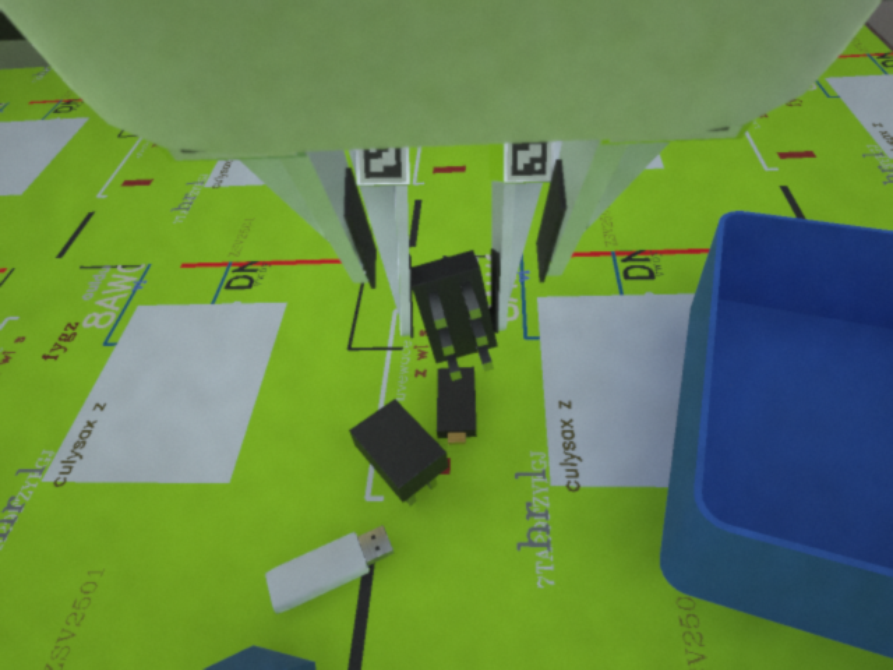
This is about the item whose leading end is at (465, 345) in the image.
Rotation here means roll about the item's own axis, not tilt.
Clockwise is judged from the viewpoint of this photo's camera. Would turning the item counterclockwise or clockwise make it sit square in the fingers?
Clockwise
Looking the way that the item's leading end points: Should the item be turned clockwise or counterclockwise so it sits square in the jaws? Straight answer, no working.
Counterclockwise
